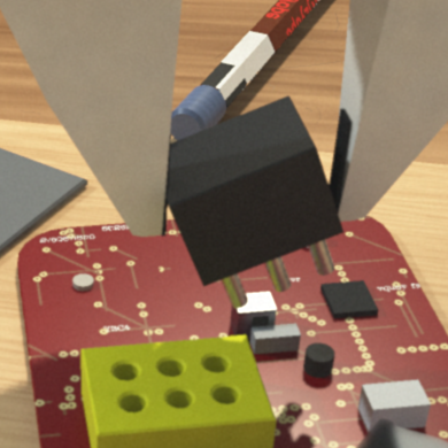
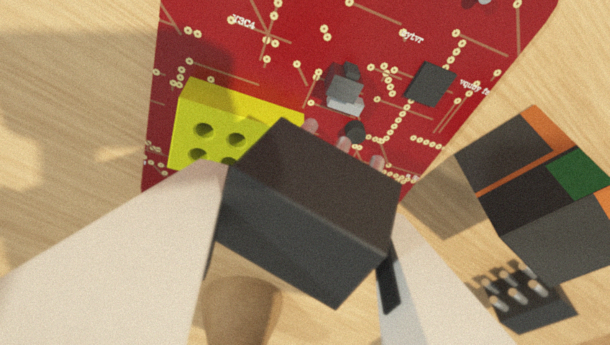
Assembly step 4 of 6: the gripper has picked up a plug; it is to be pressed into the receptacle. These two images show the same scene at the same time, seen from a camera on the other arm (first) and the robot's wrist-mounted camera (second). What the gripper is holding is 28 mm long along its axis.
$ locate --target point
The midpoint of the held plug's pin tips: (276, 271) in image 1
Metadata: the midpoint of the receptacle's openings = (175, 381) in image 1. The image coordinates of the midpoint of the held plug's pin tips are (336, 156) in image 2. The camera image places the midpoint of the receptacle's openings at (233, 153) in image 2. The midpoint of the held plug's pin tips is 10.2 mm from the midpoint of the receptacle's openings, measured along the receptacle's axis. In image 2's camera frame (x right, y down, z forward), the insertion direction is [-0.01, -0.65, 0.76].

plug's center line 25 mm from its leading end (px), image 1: (236, 165)
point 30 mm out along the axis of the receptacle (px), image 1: (182, 239)
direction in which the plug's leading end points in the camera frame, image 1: [0.37, 0.70, 0.61]
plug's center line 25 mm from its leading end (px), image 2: (295, 231)
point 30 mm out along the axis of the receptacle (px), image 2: (209, 251)
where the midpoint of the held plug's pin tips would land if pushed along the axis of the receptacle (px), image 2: (332, 130)
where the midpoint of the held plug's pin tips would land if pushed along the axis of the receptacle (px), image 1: (271, 316)
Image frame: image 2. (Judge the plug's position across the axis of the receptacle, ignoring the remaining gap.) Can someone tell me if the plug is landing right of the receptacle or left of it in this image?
It's landing right of it.
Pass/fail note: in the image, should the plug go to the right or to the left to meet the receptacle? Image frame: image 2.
To the left
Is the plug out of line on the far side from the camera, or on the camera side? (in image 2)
On the camera side, 9.2 mm.
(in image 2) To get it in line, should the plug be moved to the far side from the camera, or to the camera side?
To the far side from the camera, 9.2 mm.
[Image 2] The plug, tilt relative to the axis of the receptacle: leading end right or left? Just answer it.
right
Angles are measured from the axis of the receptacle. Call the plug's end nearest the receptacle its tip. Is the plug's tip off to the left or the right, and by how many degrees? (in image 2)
The right, 21°
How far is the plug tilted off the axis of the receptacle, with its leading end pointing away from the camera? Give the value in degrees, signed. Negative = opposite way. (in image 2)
6
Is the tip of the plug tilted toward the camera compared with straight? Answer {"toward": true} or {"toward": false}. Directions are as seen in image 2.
{"toward": false}
